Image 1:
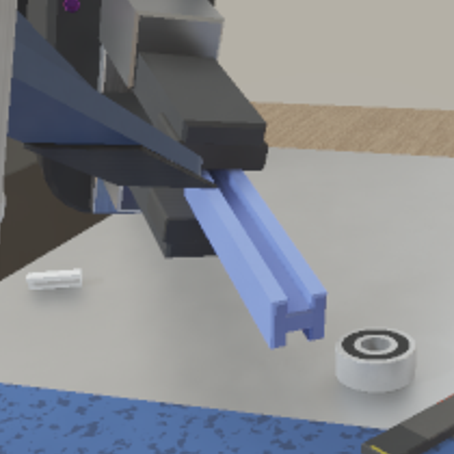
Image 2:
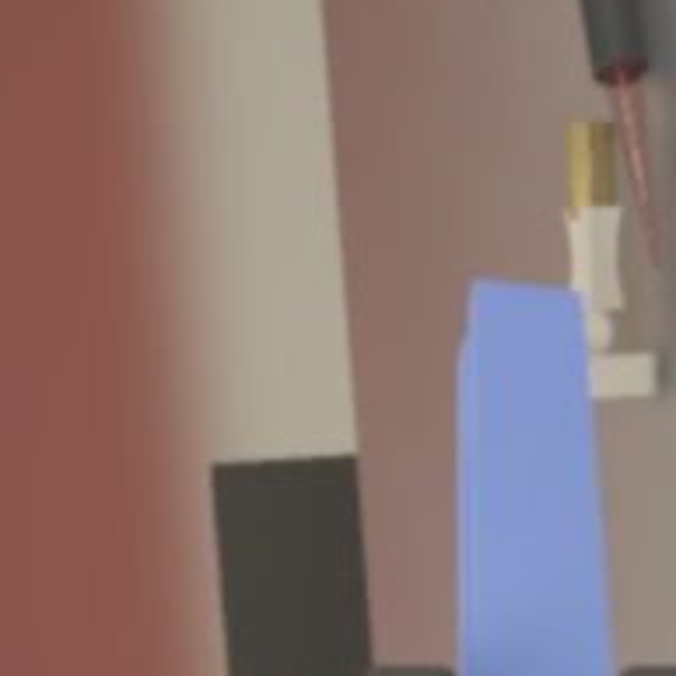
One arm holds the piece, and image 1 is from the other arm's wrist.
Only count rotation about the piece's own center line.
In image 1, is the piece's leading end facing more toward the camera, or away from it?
toward
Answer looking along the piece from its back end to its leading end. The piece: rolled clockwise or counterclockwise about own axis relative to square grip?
clockwise
